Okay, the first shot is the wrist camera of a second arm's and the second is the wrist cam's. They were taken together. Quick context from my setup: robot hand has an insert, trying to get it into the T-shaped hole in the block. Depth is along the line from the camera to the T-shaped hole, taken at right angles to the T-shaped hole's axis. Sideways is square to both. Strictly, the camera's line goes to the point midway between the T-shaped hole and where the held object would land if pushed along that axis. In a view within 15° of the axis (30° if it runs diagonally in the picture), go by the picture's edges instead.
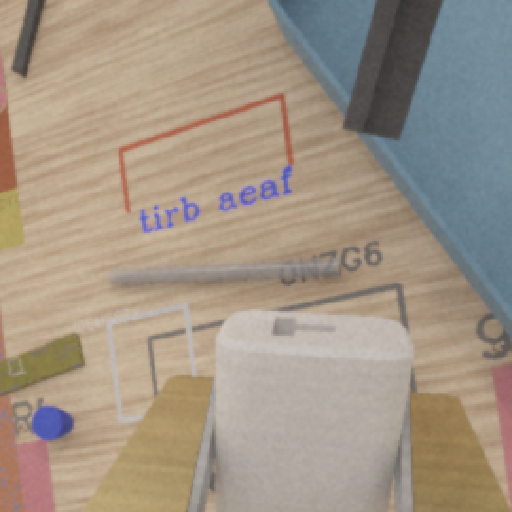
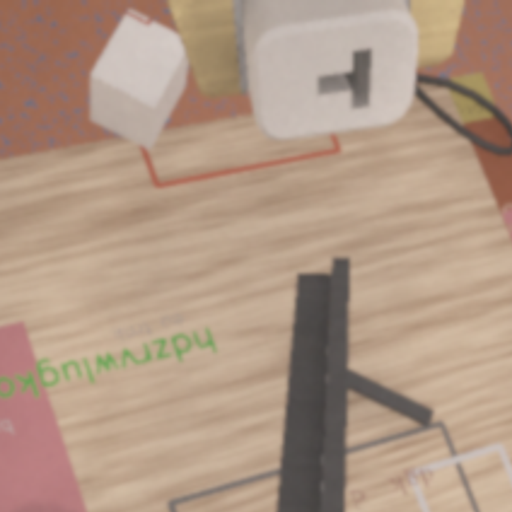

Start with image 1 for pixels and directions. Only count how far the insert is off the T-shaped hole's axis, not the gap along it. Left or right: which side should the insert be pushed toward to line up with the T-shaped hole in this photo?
left
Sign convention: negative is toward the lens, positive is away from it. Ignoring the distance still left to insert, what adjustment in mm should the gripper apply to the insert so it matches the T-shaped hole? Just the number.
-17.8
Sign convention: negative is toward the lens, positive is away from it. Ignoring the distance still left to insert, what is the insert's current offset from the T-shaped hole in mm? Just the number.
17.8
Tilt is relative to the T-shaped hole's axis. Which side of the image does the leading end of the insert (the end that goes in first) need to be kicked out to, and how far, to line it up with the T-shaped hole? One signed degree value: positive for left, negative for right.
-11°
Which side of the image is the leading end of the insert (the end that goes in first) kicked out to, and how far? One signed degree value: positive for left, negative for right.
11°
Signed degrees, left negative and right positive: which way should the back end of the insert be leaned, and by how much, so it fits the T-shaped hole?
-11°
